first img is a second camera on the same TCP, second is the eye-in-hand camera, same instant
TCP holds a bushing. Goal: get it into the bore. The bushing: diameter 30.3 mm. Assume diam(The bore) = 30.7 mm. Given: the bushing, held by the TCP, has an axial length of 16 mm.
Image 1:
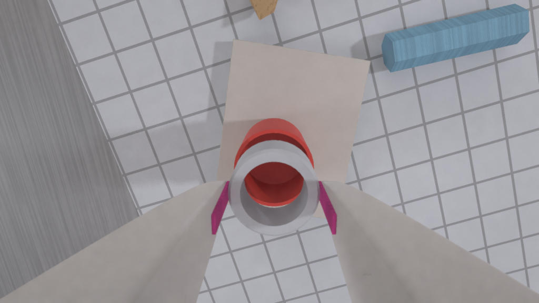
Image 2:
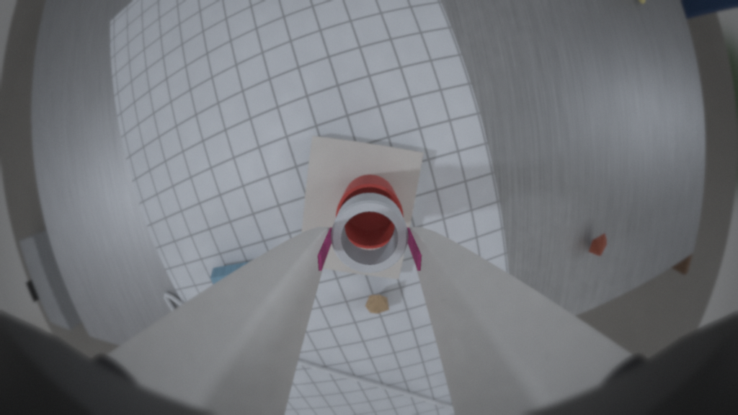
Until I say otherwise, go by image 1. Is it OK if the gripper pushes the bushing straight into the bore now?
Yes. It's lined up and straight, so guide it straight in.
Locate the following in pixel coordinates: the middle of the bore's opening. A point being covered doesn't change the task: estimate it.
[274, 168]
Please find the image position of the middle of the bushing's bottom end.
[274, 179]
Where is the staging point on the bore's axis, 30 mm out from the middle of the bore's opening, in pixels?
[274, 193]
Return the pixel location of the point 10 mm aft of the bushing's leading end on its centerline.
[274, 188]
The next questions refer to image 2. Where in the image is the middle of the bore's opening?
[369, 217]
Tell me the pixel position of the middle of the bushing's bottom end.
[369, 226]
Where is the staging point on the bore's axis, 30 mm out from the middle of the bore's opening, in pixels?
[369, 237]
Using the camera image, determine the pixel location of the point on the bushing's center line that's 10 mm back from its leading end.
[369, 233]
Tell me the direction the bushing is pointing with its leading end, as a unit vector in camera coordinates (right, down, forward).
[0.00, -0.22, 0.97]
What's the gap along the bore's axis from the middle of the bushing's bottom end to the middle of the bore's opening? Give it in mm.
15.3 mm
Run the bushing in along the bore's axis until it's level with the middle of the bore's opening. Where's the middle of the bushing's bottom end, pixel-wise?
[369, 217]
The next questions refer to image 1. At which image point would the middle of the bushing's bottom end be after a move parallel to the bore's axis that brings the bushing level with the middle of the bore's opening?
[274, 168]
